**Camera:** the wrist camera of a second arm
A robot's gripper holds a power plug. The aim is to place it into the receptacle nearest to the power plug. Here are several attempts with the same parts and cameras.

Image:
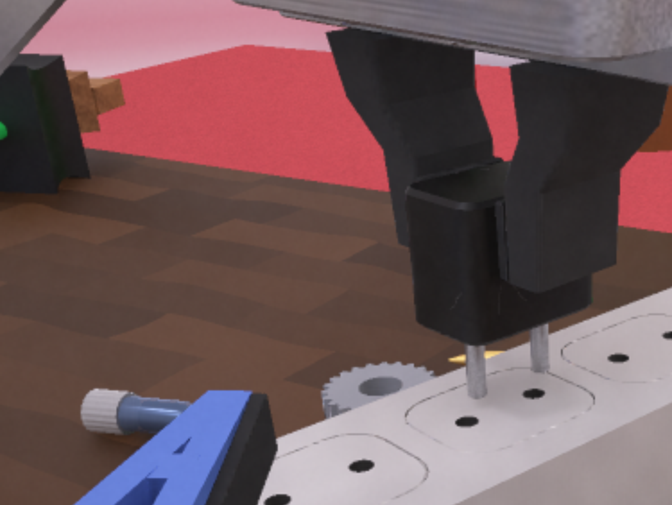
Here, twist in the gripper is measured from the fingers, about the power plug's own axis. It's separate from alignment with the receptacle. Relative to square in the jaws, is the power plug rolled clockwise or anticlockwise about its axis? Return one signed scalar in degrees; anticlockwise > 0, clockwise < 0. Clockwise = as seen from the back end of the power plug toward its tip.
0

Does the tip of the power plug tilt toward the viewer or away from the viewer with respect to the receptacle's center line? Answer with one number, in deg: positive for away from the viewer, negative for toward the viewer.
-1
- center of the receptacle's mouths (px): (501, 407)
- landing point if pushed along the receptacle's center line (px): (510, 391)
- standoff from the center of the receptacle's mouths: 2.1 mm

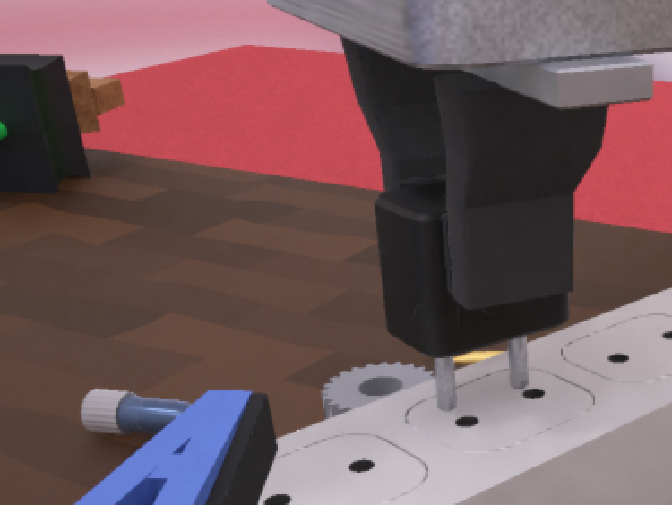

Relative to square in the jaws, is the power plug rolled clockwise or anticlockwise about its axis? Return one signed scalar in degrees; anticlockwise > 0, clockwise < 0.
10

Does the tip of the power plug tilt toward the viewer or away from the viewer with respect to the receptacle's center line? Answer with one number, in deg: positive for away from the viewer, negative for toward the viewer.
-2
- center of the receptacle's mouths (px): (501, 407)
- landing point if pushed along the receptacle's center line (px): (484, 398)
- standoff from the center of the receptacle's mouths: 0.5 mm

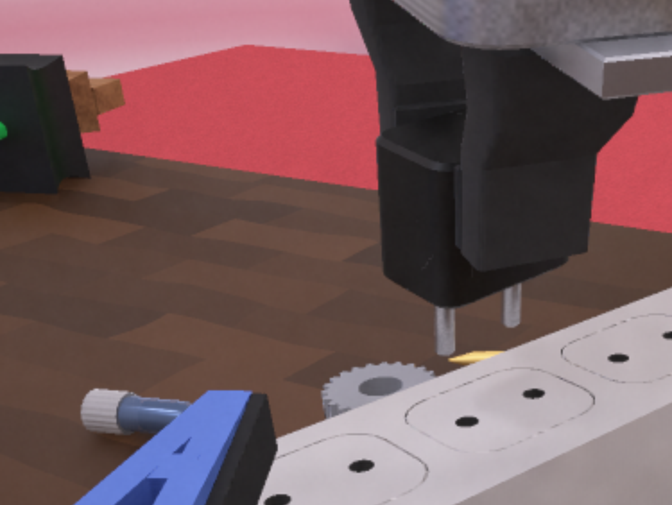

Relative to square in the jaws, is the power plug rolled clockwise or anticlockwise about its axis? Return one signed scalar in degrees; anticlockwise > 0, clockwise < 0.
18

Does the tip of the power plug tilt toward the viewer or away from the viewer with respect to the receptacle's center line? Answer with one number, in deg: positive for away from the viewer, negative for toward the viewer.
7
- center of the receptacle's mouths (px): (501, 407)
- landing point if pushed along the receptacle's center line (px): (483, 400)
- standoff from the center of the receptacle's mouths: 15.6 mm

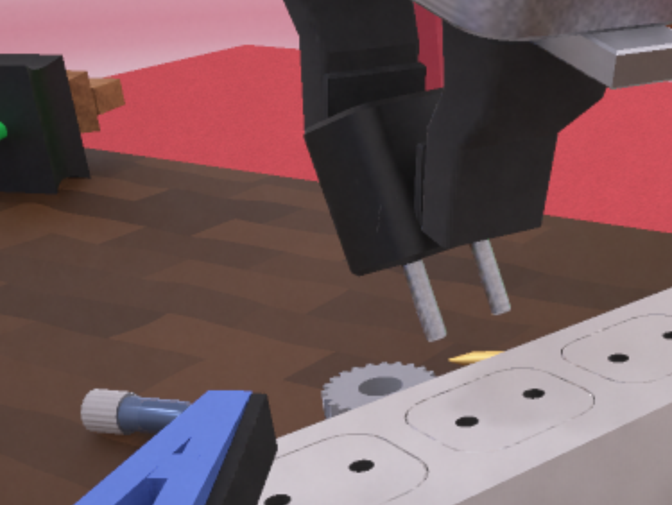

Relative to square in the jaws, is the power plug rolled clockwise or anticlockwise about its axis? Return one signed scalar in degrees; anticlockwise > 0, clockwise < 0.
13

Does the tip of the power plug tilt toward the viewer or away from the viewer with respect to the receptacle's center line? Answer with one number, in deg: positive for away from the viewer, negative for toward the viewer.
-17
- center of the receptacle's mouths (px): (501, 407)
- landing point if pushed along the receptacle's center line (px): (478, 417)
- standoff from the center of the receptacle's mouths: 21.8 mm

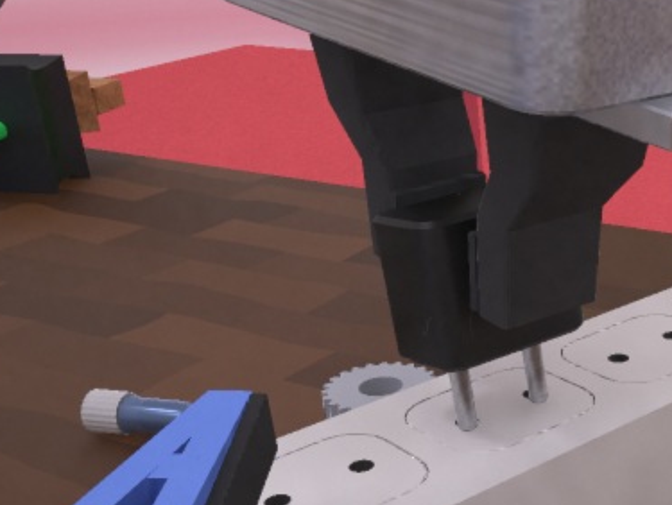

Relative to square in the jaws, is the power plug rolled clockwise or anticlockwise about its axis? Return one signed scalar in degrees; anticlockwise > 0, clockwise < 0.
0

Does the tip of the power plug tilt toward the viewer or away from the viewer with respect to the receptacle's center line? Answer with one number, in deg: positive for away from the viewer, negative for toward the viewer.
-7
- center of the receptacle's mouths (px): (501, 407)
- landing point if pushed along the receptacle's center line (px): (505, 417)
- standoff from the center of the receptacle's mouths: 0.8 mm
